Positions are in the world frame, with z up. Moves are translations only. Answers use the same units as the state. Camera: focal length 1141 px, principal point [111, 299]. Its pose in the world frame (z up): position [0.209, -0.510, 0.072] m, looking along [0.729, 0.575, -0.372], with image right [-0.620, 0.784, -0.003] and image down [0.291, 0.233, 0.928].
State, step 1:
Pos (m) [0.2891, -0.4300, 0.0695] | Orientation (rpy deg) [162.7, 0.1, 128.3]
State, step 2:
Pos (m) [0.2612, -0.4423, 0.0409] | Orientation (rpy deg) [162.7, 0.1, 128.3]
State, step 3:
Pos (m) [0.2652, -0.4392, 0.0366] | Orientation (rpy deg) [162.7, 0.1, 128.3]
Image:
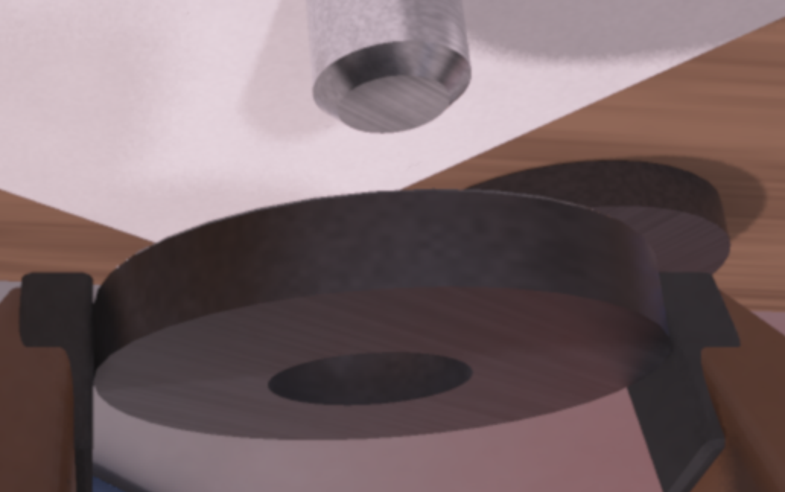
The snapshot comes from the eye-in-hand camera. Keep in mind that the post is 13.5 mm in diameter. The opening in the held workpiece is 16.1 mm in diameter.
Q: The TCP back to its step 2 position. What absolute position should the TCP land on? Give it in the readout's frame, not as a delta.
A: [0.2612, -0.4423, 0.0409]
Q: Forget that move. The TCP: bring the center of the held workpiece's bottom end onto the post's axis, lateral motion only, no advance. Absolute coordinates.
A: [0.2614, -0.4375, 0.0366]
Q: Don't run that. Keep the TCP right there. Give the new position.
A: [0.2652, -0.4392, 0.0366]
